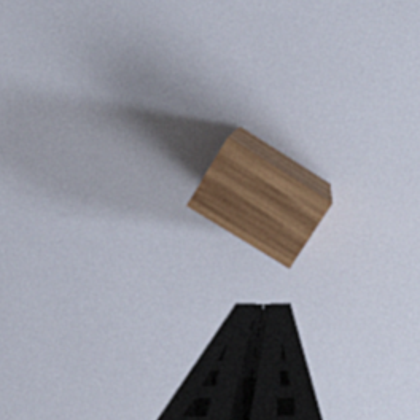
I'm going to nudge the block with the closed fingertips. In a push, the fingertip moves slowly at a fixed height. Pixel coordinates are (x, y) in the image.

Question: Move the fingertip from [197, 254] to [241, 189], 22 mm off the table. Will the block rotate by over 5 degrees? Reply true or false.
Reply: true
